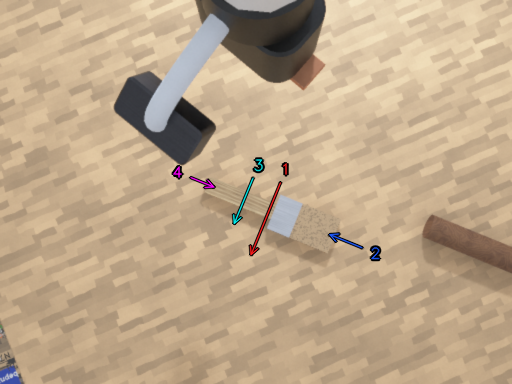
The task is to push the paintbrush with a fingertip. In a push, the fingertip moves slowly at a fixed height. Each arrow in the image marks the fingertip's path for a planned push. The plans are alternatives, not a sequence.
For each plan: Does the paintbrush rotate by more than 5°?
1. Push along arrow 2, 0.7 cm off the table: No.
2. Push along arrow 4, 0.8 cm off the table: No.
